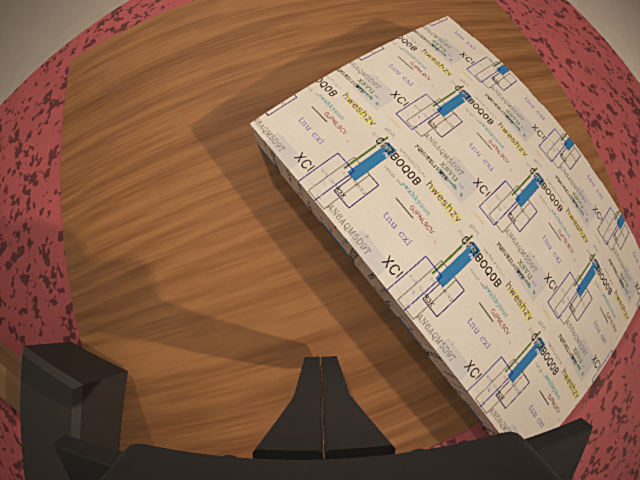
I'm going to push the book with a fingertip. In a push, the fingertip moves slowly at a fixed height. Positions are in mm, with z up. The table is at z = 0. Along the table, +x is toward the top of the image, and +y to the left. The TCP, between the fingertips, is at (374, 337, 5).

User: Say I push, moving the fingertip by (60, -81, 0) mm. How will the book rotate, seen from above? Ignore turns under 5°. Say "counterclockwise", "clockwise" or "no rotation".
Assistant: no rotation
